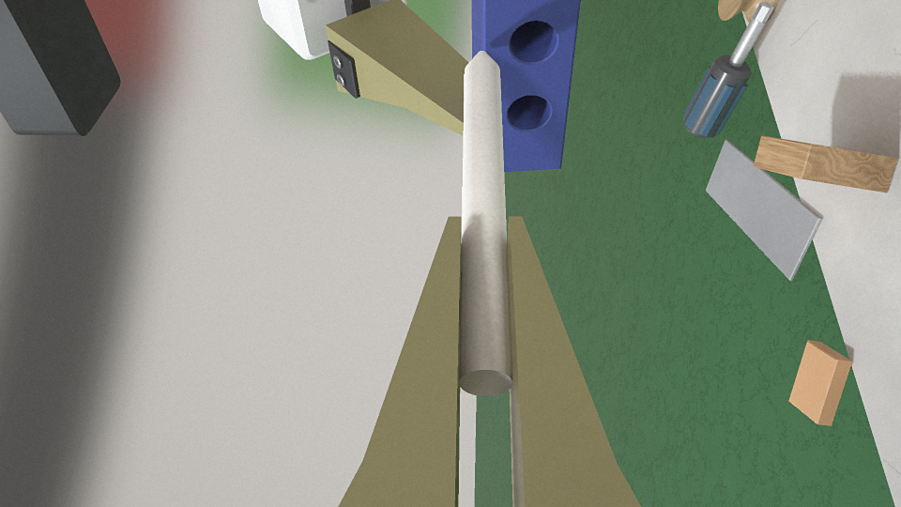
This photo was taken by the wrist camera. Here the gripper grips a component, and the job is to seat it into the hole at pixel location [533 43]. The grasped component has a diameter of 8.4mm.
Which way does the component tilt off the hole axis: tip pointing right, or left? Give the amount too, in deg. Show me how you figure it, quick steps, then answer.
Tip at (482,54)
50 mm back along its center line: (483,203)
If it were straight, that would be at (502,201)
The difference has a component of 18.3 px left
At about 5.18 px/mm, that's 18.3 / 5.18 = 3.5 mm
Its tail end leans asin(3.5 / 50) = 4° that way, so its tip points right
=> Right, 4 degrees
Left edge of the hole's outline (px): (510,48)
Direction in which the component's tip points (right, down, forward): [0.02, -0.76, 0.64]
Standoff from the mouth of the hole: 2.0 mm
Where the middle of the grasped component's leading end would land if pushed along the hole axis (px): (481,49)
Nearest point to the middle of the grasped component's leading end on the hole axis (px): (534,47)
